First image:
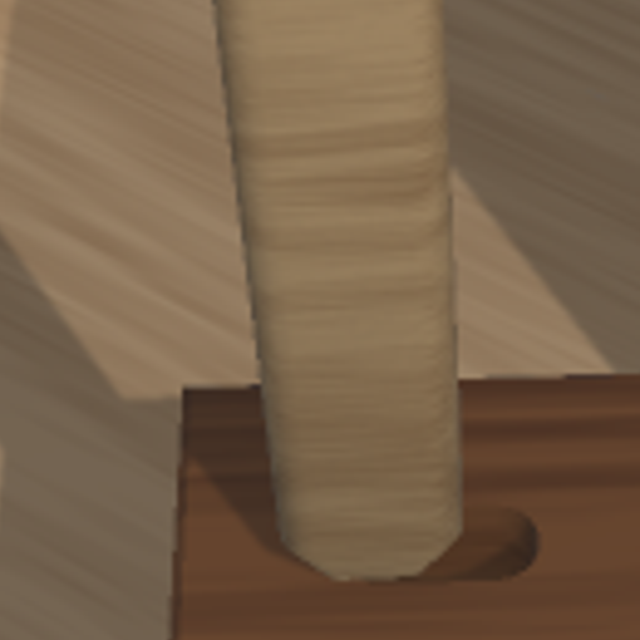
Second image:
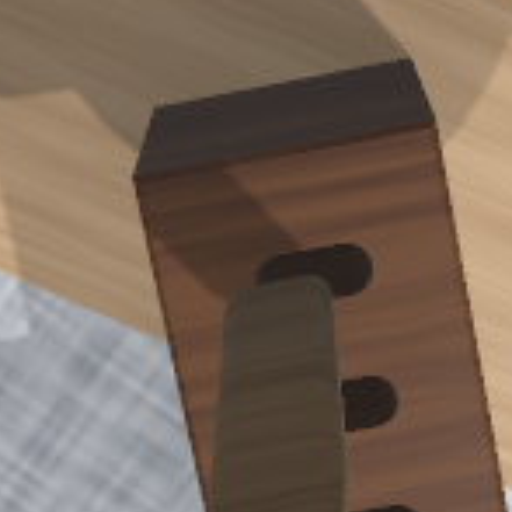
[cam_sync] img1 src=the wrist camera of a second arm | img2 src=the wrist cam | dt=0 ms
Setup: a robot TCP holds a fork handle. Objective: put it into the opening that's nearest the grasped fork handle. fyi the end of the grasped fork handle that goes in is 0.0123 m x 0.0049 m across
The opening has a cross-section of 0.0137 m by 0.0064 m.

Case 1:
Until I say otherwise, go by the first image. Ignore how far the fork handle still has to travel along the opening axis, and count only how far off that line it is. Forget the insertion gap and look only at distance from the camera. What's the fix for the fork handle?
Move it away from the camera.
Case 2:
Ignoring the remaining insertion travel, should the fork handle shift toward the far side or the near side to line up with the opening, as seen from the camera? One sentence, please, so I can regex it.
It should shift toward the far side.
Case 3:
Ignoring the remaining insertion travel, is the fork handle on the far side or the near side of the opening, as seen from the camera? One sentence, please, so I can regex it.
It is on the near side.
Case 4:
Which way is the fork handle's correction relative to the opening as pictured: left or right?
Right
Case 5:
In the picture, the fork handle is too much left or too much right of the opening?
Too much left
